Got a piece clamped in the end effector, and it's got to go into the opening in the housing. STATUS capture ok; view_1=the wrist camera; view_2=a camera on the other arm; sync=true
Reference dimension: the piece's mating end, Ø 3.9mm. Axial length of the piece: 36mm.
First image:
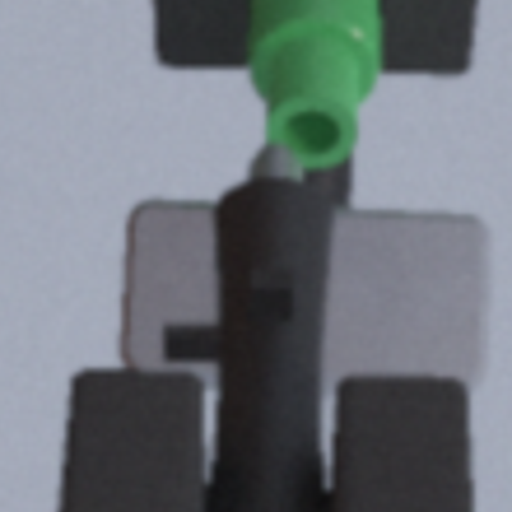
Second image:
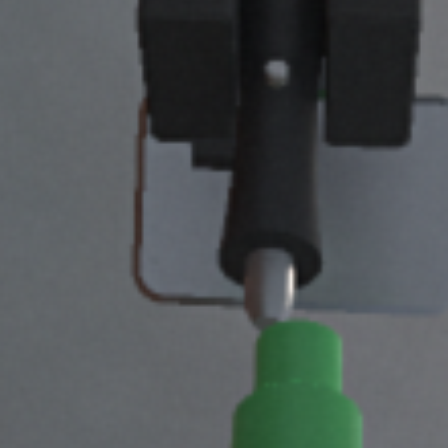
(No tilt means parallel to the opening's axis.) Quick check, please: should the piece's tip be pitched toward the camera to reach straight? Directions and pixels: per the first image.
No
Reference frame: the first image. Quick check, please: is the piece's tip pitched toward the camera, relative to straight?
Yes
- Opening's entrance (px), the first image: (311, 133)
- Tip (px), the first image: (275, 152)
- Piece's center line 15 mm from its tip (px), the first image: (271, 318)
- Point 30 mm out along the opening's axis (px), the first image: (303, 447)
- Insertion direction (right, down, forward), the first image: [0.02, -0.73, 0.68]
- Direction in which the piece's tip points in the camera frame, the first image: [0.01, -0.80, 0.59]
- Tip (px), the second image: (267, 324)
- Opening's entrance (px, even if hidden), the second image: (298, 348)
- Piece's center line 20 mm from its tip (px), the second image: (276, 131)
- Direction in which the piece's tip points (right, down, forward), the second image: [-0.03, 0.86, -0.51]
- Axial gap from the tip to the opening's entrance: 2.7 mm
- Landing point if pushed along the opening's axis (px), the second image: (266, 350)
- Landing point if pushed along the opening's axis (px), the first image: (276, 127)
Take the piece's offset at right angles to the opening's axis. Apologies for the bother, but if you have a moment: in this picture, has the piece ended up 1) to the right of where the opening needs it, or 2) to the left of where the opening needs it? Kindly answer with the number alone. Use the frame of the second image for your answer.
2
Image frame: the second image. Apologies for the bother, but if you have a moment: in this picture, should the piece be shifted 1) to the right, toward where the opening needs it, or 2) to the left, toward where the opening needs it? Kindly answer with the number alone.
1
